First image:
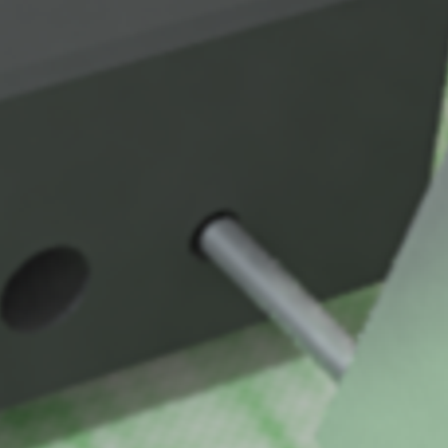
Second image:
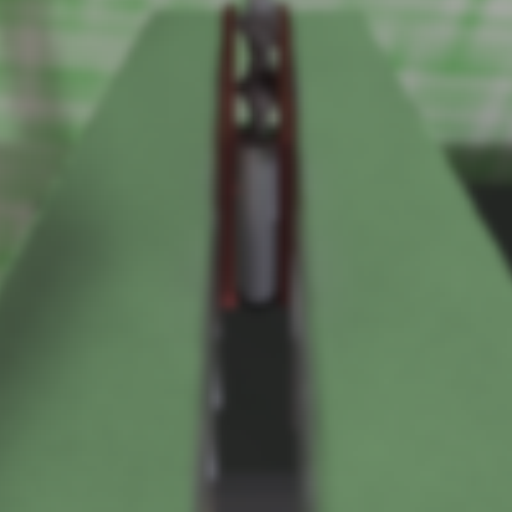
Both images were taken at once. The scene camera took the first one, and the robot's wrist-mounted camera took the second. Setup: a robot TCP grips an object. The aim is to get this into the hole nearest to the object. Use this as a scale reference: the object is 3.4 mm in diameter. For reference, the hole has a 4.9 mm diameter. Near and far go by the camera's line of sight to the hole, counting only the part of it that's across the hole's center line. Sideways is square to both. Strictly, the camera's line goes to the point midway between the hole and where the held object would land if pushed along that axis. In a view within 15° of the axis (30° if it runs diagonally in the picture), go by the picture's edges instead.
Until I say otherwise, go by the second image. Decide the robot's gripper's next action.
It's lined up and straight, so slide it straight in.

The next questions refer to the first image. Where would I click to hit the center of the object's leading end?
(217, 234)

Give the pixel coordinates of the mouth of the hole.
(214, 235)

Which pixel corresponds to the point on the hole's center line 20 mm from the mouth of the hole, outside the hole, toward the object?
(362, 383)

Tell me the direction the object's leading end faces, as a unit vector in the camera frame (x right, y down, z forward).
[-0.44, -0.50, 0.75]

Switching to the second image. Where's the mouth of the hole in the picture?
(257, 287)

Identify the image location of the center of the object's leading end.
(256, 289)

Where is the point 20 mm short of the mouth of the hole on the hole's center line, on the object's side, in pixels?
(257, 179)

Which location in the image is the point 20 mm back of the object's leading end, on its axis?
(256, 180)

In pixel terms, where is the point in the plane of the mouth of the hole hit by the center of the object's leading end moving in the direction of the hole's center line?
(256, 289)

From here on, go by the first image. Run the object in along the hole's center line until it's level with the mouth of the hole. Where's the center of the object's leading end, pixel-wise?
(216, 233)
